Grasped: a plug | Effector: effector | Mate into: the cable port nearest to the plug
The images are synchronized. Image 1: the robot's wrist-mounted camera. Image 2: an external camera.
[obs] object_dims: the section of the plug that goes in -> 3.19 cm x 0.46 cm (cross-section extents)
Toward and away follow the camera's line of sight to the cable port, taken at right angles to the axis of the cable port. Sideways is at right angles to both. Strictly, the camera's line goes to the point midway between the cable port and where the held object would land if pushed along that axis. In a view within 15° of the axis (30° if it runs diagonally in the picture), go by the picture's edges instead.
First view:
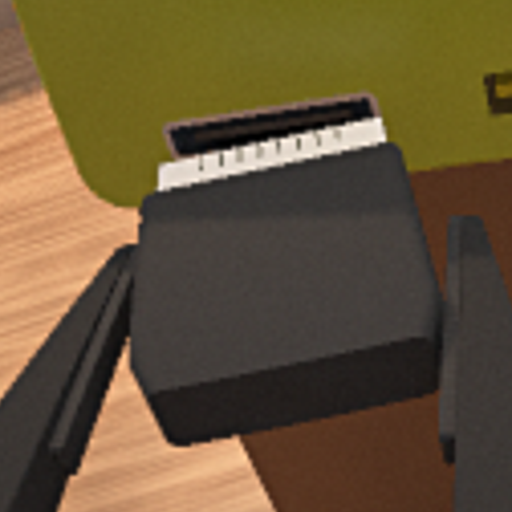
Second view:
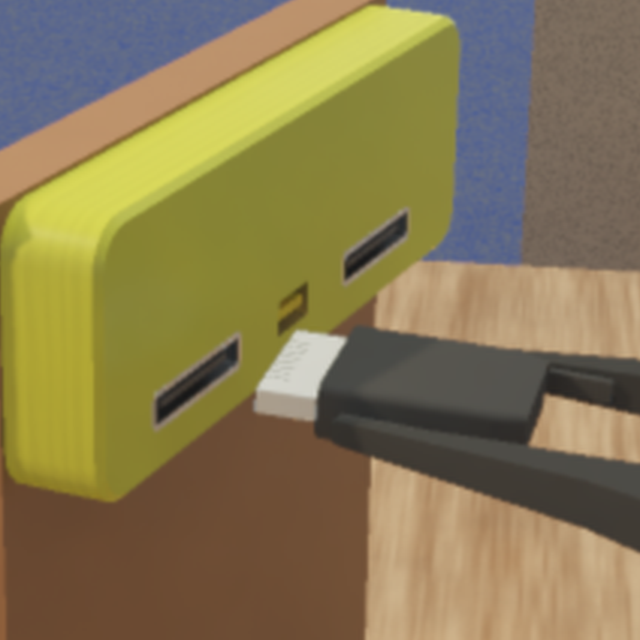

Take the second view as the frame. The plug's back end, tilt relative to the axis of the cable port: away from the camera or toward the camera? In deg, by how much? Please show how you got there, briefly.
If it were straight, the plug would be seen about 67° from end-on
It's seen about 80° from end-on
Its back end leans 80 - 67 = 13° away from the camera, so its leading end points toward the camera
Final answer: 13° away
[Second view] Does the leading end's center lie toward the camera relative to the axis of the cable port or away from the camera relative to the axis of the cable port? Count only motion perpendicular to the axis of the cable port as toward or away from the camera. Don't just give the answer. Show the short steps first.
The second view: leading end at [275, 370], cable port at [198, 380]
The first view: leading end at [272, 153], cable port at [270, 128]
Let g be the gap along the axis, d the offset away from the second view's camera, and s the offset downward in the second view
s ≈ -4.4 mm
In the second view it looks 13.0 mm out along the axis: 0.91 g + 0.41 d = 13.0
In the first view it looks 1.5 mm across the axis (right is positive): 0.99 d + 0.14 s = 1.5
Solving: g = 13.3 mm, d = 2.1 mm
Final answer: away
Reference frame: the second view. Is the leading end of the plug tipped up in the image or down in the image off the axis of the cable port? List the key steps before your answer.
Leading end at [275, 370]
30 mm back along its center line: [443, 396]
If it were straight, that would be at [434, 400]
The difference has a component of 6.0 px up in the image
At about 5.73 px/mm, that's 6.0 / 5.73 = 1.0 mm
Its back end leans asin(1.0 / 30) = 2° that way, so its leading end points down in the image
Final answer: down
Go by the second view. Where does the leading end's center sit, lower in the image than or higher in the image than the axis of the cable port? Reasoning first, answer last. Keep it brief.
Leading end at [275, 370], cable port at [198, 380]
Gap along the axis ≈ 13.3 mm
Pushed straight in, it lands at [207, 357]
Its miss has a component of 24.6 px up in the image
Scale that way ≈ 5.62 px/mm
Offset = 24.6 / 5.62 = 4.4 mm
Final answer: higher
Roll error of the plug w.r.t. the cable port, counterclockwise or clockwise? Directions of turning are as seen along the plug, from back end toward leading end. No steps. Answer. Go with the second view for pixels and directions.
clockwise
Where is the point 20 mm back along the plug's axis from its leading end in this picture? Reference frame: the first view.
[279, 240]
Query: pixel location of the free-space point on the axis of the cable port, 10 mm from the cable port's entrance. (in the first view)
[257, 163]
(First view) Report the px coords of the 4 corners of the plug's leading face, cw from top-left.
[158, 164], [380, 116], [386, 143], [167, 190]
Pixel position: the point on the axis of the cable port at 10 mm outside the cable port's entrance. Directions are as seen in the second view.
[249, 390]
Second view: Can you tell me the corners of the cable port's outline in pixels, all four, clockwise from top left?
[155, 398], [238, 336], [238, 363], [155, 426]
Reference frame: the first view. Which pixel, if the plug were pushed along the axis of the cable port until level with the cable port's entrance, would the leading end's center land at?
[288, 107]
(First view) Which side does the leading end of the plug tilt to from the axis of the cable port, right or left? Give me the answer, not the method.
left
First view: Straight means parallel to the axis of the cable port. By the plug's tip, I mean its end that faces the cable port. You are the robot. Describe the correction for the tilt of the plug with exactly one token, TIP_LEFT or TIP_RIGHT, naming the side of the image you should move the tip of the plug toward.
TIP_RIGHT
